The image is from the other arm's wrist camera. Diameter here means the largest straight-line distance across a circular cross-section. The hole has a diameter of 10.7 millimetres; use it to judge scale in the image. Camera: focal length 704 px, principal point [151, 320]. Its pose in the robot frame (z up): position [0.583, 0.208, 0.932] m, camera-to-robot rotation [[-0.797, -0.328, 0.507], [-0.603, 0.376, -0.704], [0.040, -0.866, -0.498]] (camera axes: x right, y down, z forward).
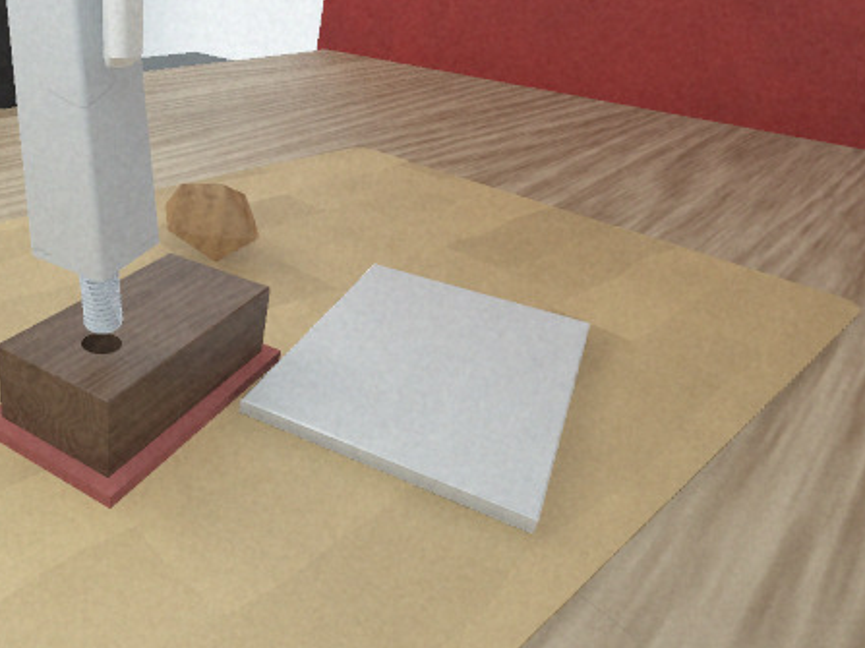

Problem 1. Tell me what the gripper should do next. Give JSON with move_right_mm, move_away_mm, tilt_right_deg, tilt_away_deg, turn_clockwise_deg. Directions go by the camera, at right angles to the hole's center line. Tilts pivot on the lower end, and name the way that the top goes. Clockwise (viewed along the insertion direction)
{"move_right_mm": -0.5, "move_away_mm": 1.6, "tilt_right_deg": 5, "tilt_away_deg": 6, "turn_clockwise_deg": 0}
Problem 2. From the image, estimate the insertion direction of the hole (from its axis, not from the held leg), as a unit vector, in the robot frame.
[0.00, 0.00, -1.00]
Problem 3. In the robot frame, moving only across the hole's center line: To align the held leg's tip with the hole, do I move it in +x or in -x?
+x
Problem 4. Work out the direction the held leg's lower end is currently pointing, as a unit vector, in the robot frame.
[0.00, -0.13, -0.99]
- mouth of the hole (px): [101, 343]
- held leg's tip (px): [103, 323]
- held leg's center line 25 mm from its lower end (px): [95, 237]
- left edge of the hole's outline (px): [81, 343]
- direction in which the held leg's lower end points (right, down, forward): [0.04, 0.81, 0.59]
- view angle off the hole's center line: 58°
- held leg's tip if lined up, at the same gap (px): [101, 320]
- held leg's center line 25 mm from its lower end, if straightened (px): [104, 232]
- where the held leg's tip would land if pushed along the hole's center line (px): [103, 346]
